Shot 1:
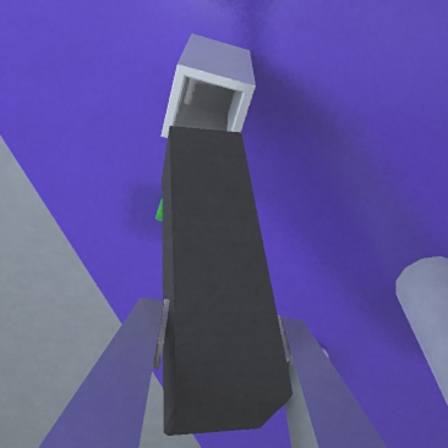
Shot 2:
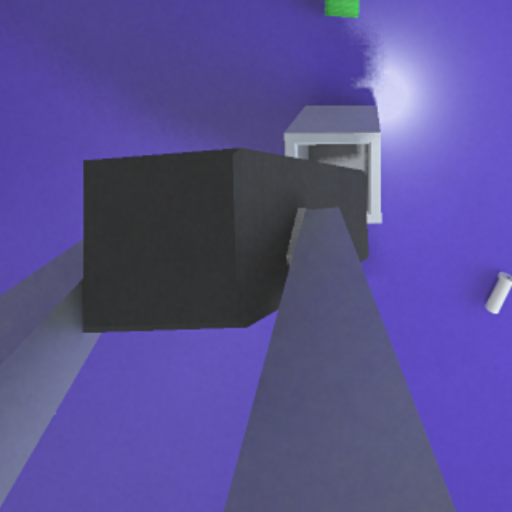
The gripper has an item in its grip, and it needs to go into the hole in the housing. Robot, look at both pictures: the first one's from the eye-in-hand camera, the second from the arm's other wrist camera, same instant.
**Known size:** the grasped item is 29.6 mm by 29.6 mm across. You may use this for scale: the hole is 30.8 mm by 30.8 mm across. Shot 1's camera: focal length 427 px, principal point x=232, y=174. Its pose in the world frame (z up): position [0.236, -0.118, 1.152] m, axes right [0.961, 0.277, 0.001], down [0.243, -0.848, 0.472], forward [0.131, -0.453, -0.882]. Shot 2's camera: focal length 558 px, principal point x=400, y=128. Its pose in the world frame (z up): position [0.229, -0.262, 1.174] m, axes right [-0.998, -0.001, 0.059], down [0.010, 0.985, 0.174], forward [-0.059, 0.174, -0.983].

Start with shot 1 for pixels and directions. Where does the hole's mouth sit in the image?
x=206, y=112

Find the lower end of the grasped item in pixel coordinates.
x=200, y=153

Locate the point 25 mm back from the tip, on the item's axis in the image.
x=204, y=197

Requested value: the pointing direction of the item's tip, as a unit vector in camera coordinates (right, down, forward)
[-0.12, -0.73, 0.67]

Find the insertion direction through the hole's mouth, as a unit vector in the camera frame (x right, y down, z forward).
[0.00, -0.47, 0.88]

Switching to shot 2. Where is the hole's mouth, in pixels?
x=333, y=179

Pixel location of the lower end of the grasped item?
x=325, y=215

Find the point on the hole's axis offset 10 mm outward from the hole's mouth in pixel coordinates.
x=332, y=185

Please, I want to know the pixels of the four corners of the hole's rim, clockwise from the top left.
x=296, y=145, x=368, y=144, x=369, y=212, x=299, y=213

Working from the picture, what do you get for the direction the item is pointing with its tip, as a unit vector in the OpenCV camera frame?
[0.14, 0.11, 0.98]

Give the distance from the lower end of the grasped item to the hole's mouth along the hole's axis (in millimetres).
50.4 mm

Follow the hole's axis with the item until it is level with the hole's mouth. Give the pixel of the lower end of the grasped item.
x=334, y=178

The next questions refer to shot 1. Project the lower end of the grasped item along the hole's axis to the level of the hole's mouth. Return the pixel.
x=206, y=112

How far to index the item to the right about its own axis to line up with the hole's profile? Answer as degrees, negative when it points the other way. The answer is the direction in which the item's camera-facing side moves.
4

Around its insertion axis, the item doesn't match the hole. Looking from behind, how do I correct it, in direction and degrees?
Clockwise by 4°

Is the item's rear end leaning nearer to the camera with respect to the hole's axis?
No

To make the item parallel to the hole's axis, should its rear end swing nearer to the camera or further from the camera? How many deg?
Nearer, 18°

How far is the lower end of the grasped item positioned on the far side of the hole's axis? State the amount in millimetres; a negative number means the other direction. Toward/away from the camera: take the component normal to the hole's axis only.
0.4

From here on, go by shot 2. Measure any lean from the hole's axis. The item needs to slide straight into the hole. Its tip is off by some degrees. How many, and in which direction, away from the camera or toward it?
14 degrees, away from the camera.

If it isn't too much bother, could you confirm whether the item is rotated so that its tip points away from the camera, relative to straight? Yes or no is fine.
Yes

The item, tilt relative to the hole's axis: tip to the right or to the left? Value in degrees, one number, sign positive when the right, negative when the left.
15
